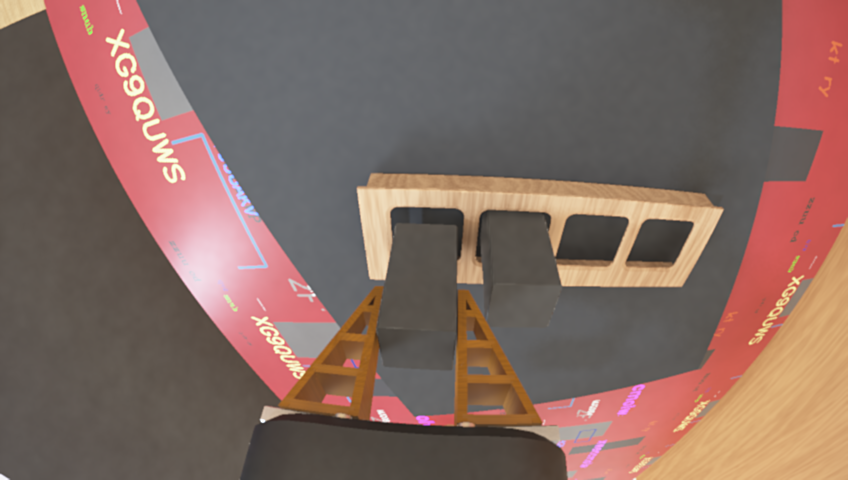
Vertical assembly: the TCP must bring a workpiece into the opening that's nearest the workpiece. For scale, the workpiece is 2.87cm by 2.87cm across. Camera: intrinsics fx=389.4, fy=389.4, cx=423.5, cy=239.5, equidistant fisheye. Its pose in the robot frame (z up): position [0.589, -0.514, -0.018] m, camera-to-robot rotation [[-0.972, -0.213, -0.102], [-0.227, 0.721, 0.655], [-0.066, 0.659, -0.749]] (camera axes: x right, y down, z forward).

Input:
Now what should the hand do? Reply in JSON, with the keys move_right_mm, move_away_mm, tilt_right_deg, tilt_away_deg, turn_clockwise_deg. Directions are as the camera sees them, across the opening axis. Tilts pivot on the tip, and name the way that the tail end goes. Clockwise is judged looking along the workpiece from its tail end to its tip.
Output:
{"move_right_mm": -0.2, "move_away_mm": -1.3, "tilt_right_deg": 0, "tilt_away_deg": 0, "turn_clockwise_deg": 0}

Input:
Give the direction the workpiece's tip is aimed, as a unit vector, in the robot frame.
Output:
[0.00, 0.00, -1.00]

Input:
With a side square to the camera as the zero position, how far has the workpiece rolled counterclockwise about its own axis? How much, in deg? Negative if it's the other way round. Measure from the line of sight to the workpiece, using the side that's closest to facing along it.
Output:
4.1

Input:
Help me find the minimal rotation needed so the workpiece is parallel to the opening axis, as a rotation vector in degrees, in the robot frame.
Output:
[0, 0, 0]

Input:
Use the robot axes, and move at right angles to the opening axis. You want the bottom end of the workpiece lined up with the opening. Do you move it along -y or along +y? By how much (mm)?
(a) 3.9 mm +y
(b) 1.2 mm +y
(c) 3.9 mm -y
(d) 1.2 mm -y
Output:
d
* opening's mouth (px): (426, 237)
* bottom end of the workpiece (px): (426, 246)
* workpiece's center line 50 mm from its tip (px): (418, 331)
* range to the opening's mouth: 19.1 cm
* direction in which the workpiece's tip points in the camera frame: [0.07, -0.66, 0.75]
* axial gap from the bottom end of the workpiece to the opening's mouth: 5.6 mm
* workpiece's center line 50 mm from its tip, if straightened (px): (418, 332)
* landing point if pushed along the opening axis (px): (427, 239)
